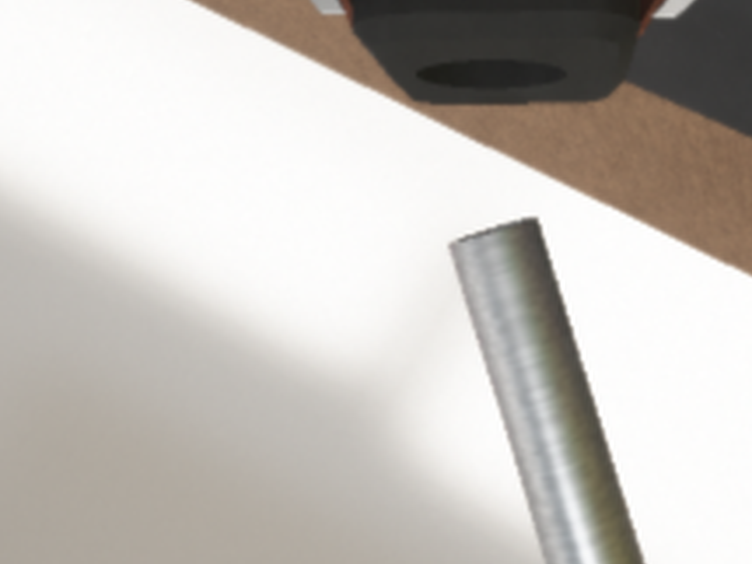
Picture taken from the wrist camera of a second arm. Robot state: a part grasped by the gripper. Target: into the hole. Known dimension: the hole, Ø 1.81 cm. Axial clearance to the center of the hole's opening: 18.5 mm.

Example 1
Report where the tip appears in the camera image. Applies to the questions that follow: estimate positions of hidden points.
(492, 229)
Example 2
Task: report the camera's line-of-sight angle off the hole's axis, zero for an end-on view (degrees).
79°
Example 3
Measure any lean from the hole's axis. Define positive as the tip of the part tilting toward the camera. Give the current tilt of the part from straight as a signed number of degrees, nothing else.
7
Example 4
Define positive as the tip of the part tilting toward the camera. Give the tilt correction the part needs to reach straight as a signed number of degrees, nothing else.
-7
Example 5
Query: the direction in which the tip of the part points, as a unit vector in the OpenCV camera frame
[-0.30, -0.95, 0.02]
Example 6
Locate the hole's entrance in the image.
(492, 75)
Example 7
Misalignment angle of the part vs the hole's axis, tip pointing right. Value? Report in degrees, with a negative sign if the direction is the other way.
-17
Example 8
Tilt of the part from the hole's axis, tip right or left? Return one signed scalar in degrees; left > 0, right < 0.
17
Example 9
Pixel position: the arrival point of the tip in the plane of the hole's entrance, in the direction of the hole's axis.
(491, 71)
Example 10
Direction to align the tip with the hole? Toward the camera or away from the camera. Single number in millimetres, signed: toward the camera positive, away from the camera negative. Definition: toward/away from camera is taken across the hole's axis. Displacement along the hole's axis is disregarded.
-2
